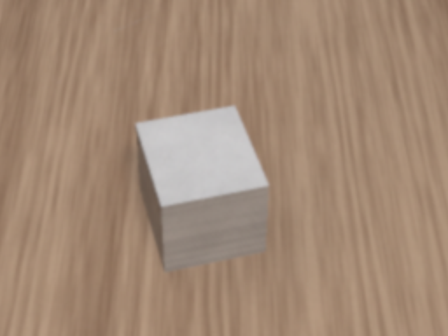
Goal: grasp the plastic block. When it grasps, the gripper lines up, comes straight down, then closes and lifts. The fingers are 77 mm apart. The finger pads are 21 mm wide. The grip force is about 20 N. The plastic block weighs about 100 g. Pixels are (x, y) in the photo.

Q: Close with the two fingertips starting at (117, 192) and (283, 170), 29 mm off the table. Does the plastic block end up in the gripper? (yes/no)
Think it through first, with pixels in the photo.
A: Way in: clear.
The fingers overlap it by 15 mm from their tips.
Width at the pads: 49 mm
Once gripped, the pads press on it about 5° from head-on.
Weight: about 100 g
Center of mass: (200, 187), 3 mm horizontally from the middle of where it's gripped
The pads can hold that.
Answer: yes
